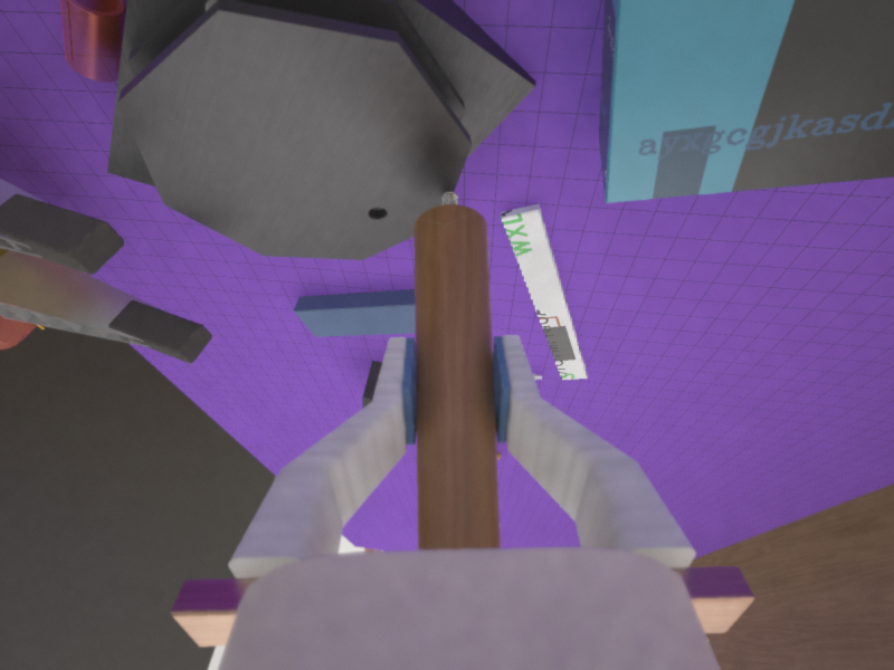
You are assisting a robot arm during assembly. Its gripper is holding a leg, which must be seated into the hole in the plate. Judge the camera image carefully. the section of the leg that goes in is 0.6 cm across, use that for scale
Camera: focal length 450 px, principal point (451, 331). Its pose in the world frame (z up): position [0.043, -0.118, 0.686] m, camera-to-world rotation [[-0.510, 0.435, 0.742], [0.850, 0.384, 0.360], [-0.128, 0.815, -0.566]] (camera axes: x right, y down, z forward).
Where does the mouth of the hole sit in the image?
(377, 213)
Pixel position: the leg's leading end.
(450, 197)
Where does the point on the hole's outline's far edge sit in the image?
(379, 219)
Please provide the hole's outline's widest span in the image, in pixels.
18
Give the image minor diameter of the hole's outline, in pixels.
11
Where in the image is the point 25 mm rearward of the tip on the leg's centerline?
(451, 249)
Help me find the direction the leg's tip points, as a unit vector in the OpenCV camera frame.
[-0.02, -0.88, 0.47]
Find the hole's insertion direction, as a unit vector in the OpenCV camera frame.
[-0.12, -0.91, 0.40]
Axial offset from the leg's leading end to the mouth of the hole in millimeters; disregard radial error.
0.9 mm
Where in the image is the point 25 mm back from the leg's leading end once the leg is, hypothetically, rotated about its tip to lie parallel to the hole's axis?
(458, 252)
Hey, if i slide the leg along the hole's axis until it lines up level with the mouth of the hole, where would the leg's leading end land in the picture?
(449, 195)
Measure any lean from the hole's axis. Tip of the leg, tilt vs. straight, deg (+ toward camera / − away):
-4.1°
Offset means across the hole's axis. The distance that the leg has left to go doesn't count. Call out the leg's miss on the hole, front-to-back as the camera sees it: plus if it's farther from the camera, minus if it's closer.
-6.8 mm
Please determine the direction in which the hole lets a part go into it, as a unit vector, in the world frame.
[-0.04, -0.31, -0.95]
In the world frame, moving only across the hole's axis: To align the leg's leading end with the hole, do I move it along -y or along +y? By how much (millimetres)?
19.9 mm -y
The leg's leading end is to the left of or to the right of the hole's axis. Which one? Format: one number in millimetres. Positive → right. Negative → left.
28.3
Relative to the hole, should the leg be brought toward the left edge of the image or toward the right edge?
It should be brought toward the left edge.
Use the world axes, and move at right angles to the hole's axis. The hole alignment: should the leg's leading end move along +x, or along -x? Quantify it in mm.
20.4 mm +x
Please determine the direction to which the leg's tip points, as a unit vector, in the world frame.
[-0.03, -0.19, -0.98]
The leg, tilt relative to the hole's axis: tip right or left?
right
